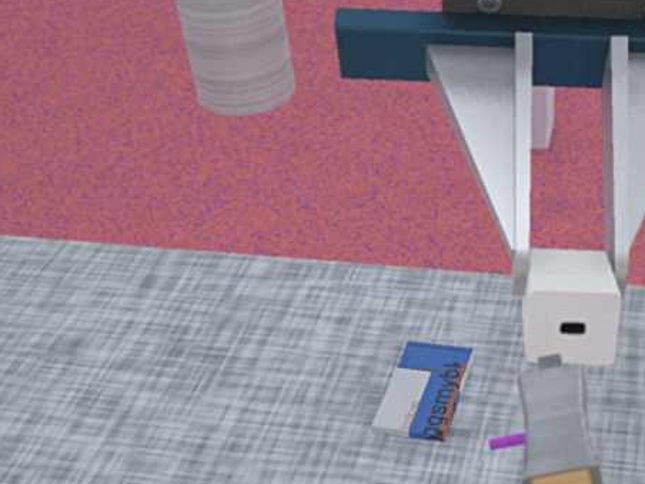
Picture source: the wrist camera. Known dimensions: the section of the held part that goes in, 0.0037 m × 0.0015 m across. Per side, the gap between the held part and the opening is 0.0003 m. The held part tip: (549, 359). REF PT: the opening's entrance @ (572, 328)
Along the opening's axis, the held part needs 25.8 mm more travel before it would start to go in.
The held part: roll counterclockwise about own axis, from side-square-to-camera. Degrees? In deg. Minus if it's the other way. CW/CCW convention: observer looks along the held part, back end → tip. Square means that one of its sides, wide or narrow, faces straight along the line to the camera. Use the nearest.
5

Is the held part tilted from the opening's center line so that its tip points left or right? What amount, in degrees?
1° right

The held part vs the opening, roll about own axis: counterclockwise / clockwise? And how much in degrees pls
15° counterclockwise

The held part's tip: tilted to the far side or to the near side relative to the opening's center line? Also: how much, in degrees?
4° to the near side

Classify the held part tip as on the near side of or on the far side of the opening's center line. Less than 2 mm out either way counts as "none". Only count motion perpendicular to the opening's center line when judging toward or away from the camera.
Near side

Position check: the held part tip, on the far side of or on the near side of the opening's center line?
Near side

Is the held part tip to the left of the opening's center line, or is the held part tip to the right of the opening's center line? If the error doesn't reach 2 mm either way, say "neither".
Left

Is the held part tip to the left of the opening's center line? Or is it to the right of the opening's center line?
Left
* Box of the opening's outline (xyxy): [560, 322, 584, 333]
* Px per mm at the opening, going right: 5.7
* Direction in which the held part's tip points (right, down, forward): [0.02, -0.52, 0.86]
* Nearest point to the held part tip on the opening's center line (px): (584, 390)
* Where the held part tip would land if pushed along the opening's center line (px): (541, 299)
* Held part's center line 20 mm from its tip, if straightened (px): (557, 418)
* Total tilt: 4°
